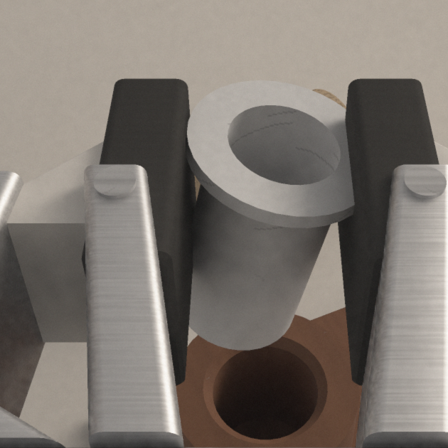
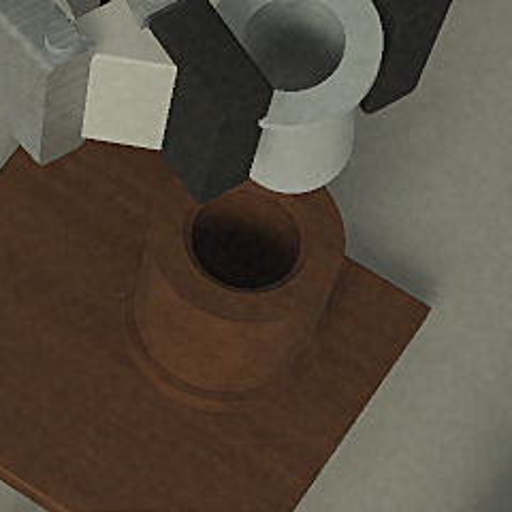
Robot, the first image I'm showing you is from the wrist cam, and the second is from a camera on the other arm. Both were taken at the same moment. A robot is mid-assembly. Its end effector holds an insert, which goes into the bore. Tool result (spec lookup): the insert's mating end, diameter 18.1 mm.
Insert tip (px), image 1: (235, 298)
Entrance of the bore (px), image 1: (265, 386)
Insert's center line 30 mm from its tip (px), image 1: (280, 156)
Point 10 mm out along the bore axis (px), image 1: (265, 353)
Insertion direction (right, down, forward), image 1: [0.00, 0.71, 0.70]
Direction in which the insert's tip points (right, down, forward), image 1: [-0.20, 0.70, 0.68]
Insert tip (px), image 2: (293, 137)
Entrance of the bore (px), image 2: (247, 234)
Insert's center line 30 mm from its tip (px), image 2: (292, 50)
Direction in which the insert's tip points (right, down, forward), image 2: [0.16, 0.23, 0.96]
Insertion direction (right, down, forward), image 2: [-0.01, 0.33, 0.94]
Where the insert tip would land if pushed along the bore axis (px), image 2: (267, 218)
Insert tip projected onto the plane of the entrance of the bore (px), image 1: (238, 390)

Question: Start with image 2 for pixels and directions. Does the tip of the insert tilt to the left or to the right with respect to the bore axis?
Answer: Right

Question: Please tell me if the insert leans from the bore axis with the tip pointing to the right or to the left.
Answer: Right

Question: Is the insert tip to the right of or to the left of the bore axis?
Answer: Right

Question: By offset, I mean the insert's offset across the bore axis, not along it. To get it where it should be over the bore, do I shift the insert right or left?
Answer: left

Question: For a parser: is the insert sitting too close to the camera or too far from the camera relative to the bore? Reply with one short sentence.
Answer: It is too far from the camera.

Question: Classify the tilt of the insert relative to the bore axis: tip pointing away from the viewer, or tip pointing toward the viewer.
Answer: Away

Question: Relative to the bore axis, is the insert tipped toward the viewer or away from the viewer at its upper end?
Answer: Toward

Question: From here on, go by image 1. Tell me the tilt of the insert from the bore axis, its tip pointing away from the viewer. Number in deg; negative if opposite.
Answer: 0
